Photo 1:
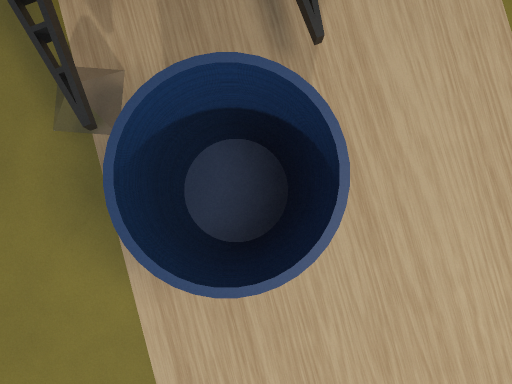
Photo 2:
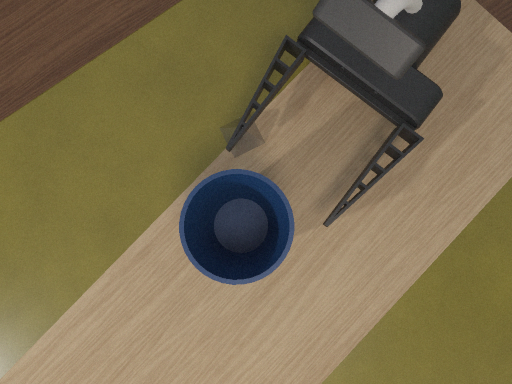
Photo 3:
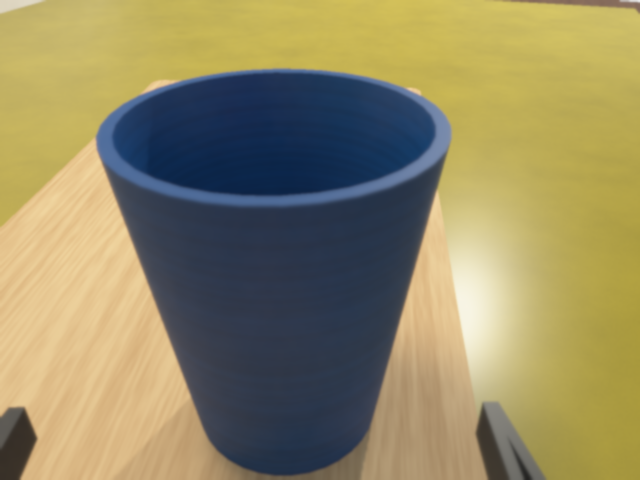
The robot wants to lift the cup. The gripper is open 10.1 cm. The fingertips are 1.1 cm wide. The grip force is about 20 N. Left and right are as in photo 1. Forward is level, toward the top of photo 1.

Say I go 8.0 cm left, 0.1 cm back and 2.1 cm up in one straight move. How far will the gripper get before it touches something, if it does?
All the way
